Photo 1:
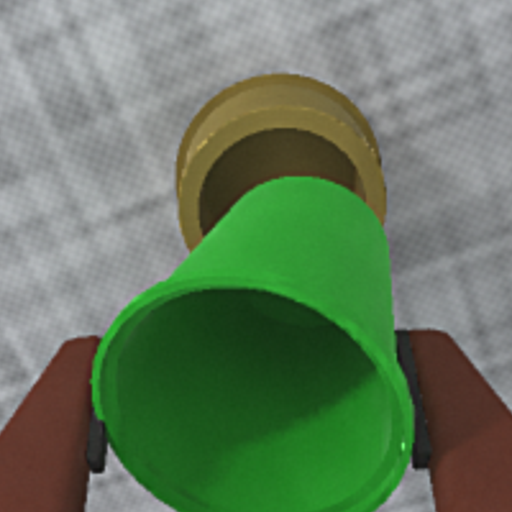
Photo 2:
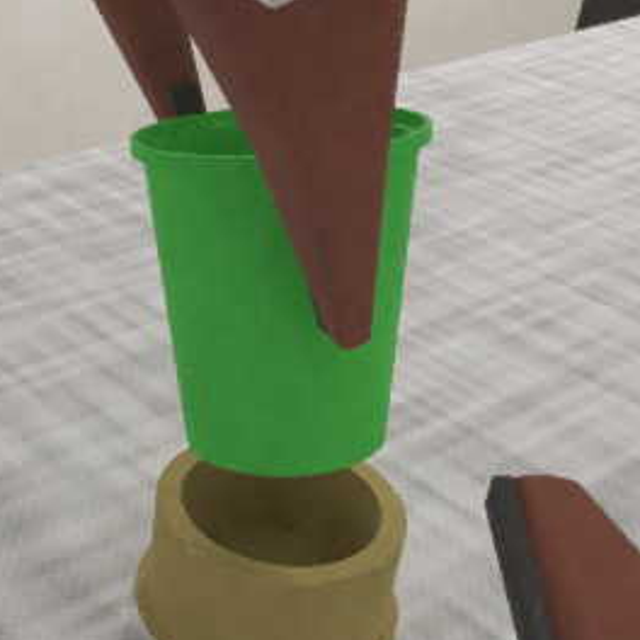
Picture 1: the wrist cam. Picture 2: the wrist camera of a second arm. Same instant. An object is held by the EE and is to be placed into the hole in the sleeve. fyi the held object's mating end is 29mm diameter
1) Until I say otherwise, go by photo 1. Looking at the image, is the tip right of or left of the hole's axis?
right
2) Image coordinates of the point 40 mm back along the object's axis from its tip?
[252, 396]
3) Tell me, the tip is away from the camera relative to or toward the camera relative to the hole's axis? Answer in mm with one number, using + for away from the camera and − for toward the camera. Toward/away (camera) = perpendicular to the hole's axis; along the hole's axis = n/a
3.2
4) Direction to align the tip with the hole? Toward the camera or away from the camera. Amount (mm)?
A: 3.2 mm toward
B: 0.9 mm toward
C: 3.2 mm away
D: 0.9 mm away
A
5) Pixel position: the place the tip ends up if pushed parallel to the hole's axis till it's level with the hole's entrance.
[297, 224]
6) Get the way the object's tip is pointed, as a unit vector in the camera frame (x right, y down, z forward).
[0.27, -0.48, 0.84]
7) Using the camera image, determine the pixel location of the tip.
[302, 255]
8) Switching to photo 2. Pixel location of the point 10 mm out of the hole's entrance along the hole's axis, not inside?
[289, 448]
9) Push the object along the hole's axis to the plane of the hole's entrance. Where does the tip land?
[271, 514]
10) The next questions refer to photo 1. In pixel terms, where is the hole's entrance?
[281, 210]
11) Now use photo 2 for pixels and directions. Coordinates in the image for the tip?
[285, 434]
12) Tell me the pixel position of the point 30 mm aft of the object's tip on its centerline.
[280, 235]
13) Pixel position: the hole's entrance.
[280, 500]
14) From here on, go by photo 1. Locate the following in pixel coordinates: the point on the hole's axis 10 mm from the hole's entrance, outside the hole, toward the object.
[284, 230]
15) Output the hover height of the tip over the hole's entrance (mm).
15.2 mm
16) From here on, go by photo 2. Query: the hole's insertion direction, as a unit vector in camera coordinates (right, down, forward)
[-0.04, 0.83, 0.55]
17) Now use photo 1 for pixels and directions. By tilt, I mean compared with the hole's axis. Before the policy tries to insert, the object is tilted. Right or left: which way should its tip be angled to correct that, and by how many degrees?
Left, 14 degrees
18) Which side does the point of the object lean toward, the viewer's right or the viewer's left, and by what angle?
The viewer's right, 14°
